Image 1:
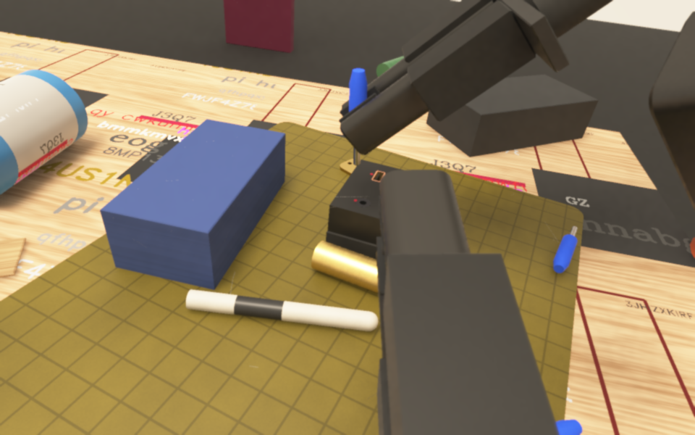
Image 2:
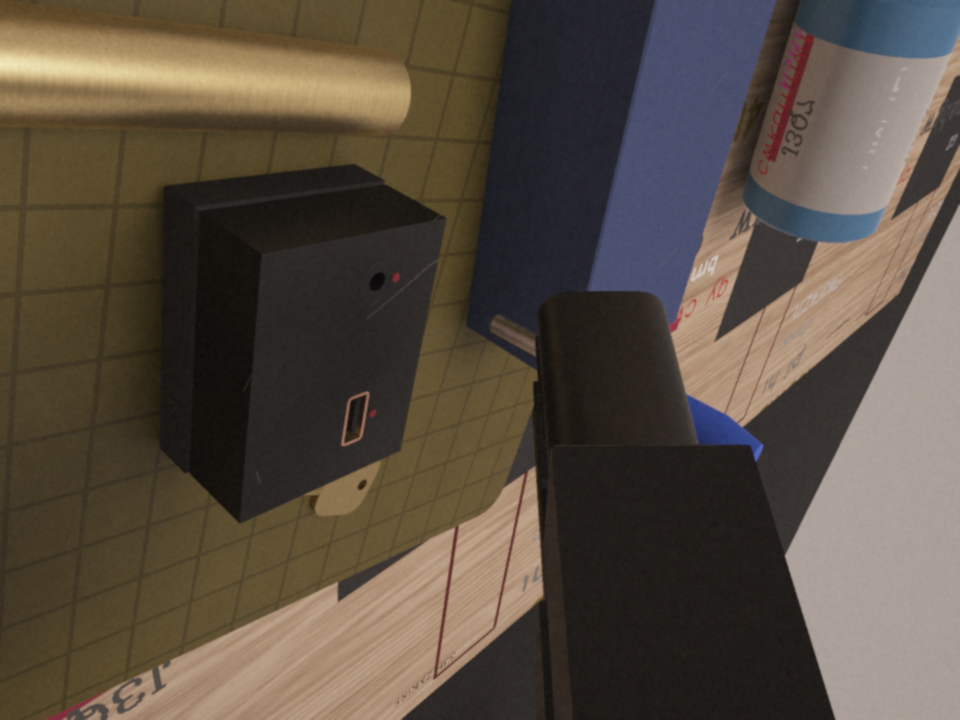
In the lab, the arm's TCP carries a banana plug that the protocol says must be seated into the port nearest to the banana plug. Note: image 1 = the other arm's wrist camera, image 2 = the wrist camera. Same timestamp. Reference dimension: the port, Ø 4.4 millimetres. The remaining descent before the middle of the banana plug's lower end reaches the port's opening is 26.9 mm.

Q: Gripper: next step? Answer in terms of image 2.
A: Swing the banana plug's tail end 3.2 degrees down in the image and 3.5 degrees closer to the camera, pivoting on its leading end. Shift the banana plug 5.7 mm down in the image and 3.8 mm closer to the camera. Then push it straight in.
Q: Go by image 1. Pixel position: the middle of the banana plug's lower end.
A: [356, 164]
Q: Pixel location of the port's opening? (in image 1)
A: [363, 202]
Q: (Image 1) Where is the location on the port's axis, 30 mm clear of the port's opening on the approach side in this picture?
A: [368, 160]
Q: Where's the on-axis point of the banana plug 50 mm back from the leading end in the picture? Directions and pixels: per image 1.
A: [358, 79]
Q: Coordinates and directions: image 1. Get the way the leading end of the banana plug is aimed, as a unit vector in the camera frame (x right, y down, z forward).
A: [-0.01, 0.82, 0.58]
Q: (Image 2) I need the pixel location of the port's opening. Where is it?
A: [377, 281]
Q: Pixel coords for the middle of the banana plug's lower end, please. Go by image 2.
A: [493, 321]
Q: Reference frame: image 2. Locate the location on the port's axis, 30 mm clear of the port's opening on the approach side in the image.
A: [481, 348]
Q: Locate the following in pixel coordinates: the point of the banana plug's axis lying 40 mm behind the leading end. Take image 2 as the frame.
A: [674, 418]
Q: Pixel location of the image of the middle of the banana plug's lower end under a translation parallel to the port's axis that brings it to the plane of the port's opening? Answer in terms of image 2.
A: [401, 264]
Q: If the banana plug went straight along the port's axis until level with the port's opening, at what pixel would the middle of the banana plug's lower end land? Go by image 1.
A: [352, 202]
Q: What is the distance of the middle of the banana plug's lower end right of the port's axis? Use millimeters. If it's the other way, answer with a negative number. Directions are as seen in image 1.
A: -6.7
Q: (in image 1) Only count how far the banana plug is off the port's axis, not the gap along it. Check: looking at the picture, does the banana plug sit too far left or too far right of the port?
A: Too far left
